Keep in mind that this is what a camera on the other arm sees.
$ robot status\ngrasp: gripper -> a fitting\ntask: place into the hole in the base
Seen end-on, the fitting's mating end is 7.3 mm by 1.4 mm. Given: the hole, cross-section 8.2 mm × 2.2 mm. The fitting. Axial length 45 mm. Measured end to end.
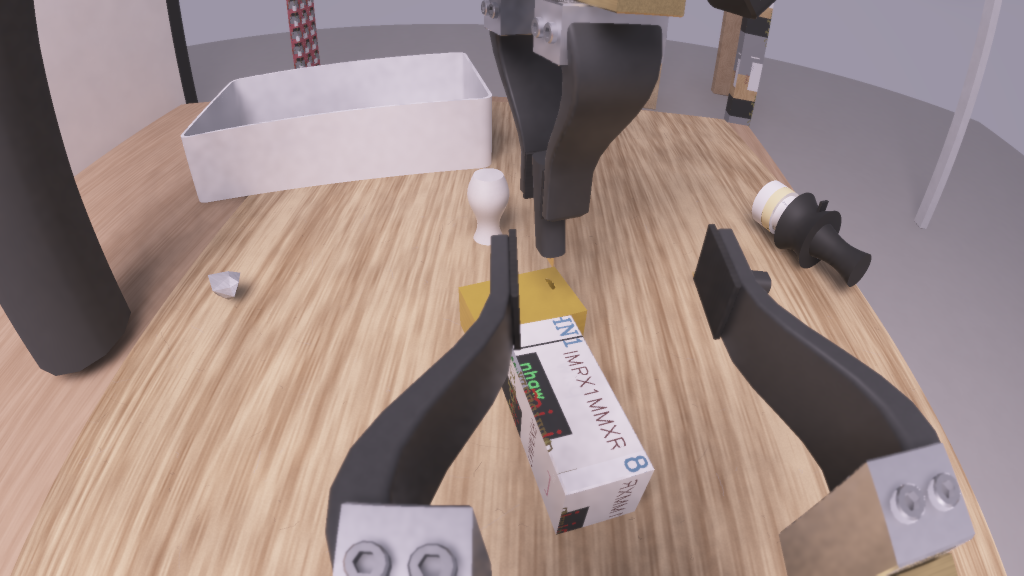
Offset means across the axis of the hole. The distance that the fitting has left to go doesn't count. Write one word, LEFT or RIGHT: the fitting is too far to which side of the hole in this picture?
LEFT
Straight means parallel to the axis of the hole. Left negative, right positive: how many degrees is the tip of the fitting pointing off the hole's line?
5°
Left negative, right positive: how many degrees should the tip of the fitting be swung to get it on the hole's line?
-5°
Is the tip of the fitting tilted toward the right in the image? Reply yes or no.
yes
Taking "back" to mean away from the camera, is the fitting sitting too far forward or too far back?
too far forward
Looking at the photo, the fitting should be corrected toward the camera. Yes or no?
No
